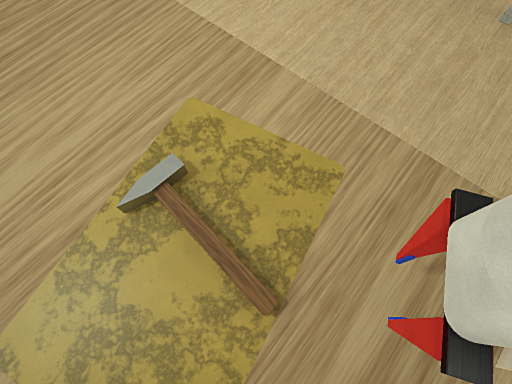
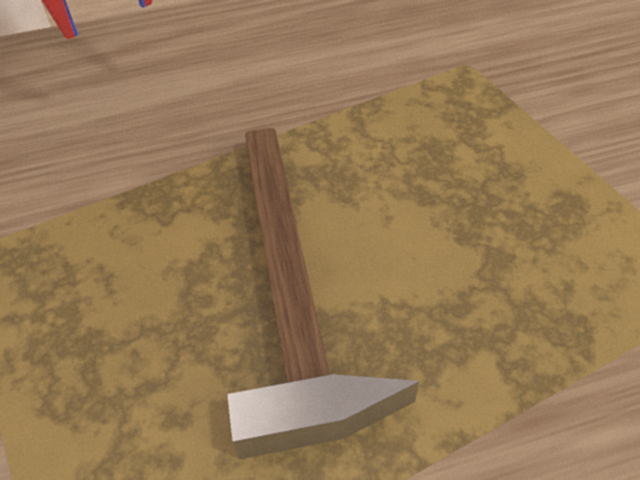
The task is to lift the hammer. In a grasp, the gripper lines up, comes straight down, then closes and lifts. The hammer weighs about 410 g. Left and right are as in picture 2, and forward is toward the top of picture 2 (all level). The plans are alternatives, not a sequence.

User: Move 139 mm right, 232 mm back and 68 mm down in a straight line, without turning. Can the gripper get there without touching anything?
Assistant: No

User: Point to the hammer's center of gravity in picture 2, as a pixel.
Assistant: (304, 388)

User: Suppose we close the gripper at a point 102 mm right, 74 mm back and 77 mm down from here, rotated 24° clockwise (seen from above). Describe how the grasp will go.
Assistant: It swings in the fingers, since they grip too far from its center of mass.

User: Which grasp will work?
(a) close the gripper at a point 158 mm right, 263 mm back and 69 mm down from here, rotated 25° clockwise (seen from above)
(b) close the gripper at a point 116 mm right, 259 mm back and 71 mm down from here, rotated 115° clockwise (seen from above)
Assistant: (b)

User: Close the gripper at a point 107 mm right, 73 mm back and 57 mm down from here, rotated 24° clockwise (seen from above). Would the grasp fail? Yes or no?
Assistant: Yes

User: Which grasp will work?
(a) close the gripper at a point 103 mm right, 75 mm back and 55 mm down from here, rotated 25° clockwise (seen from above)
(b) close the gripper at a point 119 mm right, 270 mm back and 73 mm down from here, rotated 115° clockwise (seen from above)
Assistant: (b)
